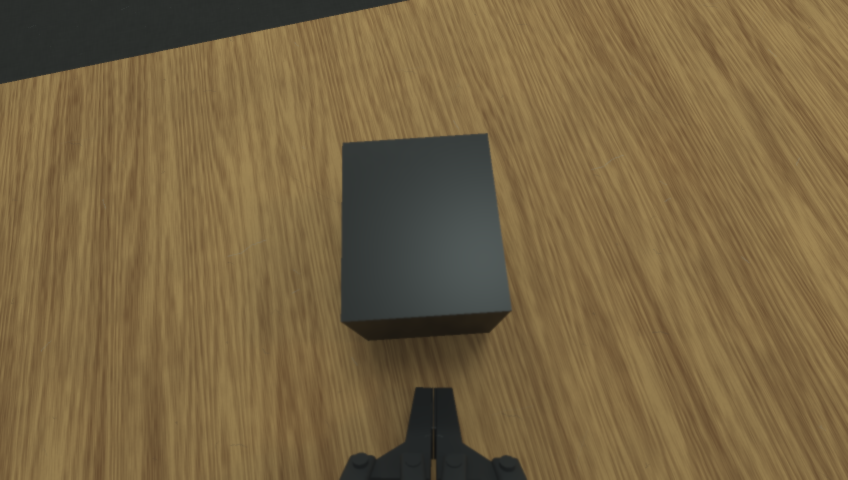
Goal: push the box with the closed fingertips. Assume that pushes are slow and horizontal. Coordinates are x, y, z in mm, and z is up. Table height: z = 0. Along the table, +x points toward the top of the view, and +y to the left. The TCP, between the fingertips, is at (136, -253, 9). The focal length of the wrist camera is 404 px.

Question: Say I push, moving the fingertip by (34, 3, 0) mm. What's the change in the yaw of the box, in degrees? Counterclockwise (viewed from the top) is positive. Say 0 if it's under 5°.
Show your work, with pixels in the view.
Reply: The push goes from (433, 401) to (426, 311).
In the view, it goes mostly up.
The center of mass is at (422, 246). Projected to the push's height, it's at (423, 259).
The push's line passes through the center of mass.
Pushing up, through the center of mass, slides it with almost no turn.
Answer: 0

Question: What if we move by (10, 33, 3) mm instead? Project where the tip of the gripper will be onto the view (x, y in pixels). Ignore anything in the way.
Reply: (348, 374)

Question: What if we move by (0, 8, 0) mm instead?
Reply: (413, 401)

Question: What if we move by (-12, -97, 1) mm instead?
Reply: (703, 437)
